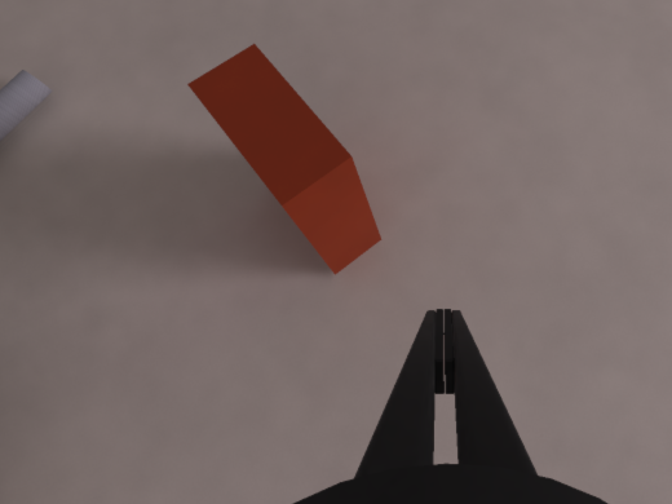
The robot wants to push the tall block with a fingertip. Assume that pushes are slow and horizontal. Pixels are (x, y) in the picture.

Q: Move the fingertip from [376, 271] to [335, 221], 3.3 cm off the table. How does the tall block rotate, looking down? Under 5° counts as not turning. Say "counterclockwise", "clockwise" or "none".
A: none

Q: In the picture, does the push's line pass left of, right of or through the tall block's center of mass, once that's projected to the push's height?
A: Through it

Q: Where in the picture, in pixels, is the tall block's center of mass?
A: [300, 174]
